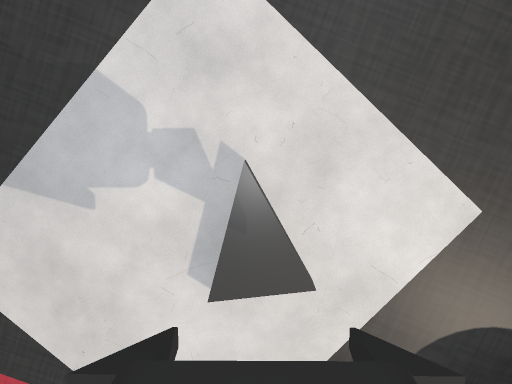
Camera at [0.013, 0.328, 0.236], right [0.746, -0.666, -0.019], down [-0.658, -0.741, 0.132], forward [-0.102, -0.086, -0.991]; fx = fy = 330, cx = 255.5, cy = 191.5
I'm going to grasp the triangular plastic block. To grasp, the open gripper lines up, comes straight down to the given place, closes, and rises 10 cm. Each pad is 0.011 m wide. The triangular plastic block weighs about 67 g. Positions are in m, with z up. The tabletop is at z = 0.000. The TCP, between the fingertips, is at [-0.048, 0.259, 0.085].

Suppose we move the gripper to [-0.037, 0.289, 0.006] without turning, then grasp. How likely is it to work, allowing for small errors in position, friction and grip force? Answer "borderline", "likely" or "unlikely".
likely

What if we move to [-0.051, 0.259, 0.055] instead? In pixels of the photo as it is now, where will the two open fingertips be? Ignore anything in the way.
[187, 310] and [331, 310]

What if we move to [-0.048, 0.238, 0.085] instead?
[206, 365] and [375, 366]

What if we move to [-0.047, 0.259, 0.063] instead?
[189, 313] and [340, 313]

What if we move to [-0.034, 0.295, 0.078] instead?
[152, 261] and [320, 260]

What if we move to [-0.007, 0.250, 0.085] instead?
[250, 297] and [426, 297]

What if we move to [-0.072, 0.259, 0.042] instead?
[167, 321] and [300, 322]

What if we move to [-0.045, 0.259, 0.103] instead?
[172, 355] and [364, 356]

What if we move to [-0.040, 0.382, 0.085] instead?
[5, 137] and [186, 135]
